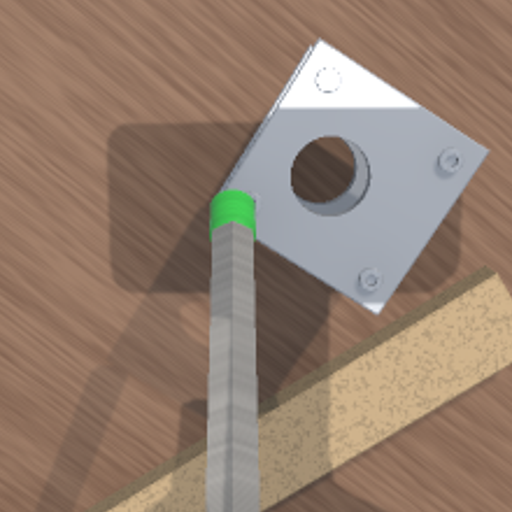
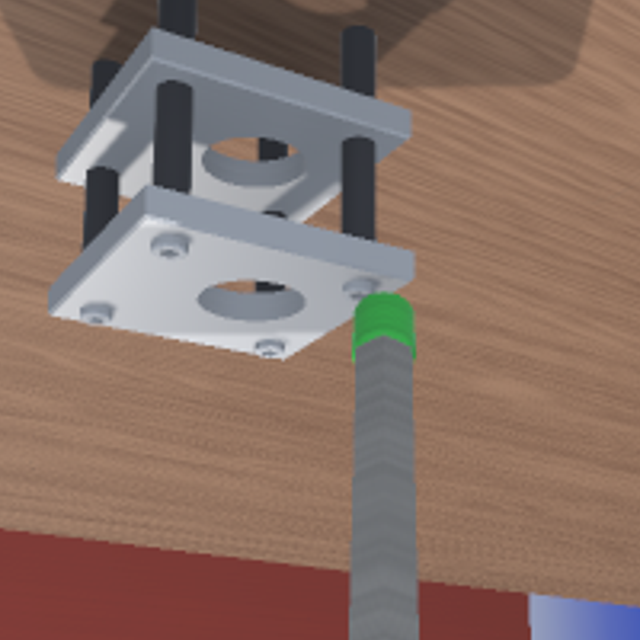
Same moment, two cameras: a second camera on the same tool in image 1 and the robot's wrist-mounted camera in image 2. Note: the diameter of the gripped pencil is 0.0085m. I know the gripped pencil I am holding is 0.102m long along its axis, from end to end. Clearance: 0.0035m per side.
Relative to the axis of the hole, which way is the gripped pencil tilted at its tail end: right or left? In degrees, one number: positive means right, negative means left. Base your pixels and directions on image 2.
-2
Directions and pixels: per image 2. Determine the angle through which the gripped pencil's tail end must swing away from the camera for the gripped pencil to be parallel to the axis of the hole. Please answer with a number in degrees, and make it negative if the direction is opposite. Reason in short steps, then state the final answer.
If it were straight, the gripped pencil would be seen about 69° from end-on
It's seen about 37° from end-on
Its tail end leans 69 - 37 = 32° towards the camera, so its leading end points away from the camera
=> 32
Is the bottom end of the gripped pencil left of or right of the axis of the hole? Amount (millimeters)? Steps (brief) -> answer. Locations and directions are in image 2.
Leading end at (383, 312), hole at (251, 301)
Gap along the axis ≈ 3.7 mm
Pushed straight in, it lands at (383, 287)
Its miss has a component of 131.8 px right
Scale that way ≈ 7.12 px/mm
Offset = 131.8 / 7.12 = 18.5 mm
=> right, 18.5 mm
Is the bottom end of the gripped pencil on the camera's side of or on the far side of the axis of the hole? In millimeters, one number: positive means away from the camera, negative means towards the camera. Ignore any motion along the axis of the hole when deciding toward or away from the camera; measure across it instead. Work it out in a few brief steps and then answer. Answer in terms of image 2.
Leading end at (383, 312), hole at (251, 301)
Gap along the axis ≈ 3.7 mm
Pushed straight in, it lands at (383, 287)
Its miss has a component of 16.2 px towards the camera
Scale that way ≈ 2.71 px/mm
Offset = 16.2 / 2.71 = 6.0 mm
=> -6.0
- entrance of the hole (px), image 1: (330, 176)
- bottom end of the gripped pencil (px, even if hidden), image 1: (232, 204)
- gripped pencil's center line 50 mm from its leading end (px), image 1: (232, 406)
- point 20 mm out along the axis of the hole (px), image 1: (341, 185)
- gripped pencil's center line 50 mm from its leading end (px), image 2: (383, 590)
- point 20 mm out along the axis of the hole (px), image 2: (249, 436)
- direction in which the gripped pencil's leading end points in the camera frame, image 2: [0.00, -0.71, 0.71]
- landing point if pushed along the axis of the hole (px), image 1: (232, 202)
